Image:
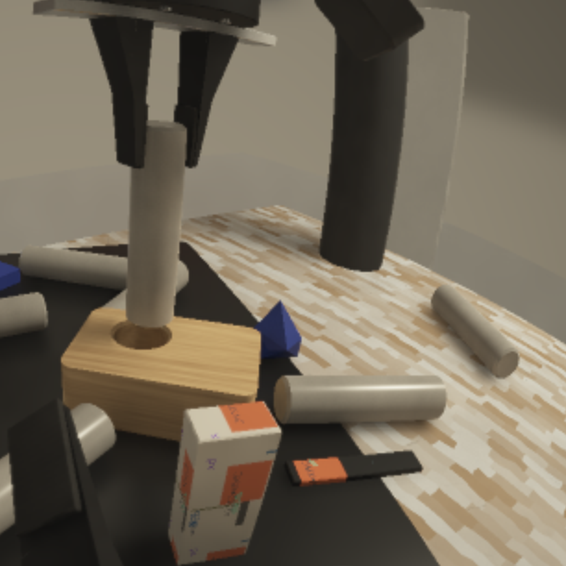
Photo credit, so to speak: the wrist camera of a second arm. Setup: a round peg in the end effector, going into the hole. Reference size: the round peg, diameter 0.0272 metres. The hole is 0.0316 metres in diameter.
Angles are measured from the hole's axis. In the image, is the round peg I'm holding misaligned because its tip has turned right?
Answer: No
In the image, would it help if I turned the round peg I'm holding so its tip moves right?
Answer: Yes
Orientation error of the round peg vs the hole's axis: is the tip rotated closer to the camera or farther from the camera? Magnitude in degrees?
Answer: Farther, 1 degree
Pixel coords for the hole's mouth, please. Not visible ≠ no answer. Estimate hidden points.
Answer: x=141, y=333
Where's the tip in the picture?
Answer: x=149, y=318
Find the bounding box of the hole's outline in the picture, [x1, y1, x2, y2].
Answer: [114, 320, 168, 347]
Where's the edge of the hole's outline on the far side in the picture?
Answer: x=141, y=320
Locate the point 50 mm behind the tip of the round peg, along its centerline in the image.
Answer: x=154, y=235
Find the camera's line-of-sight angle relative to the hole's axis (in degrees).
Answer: 60 degrees
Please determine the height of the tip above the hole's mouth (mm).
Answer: 8.7 mm
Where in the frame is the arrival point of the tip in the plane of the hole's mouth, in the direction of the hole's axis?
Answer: x=148, y=331
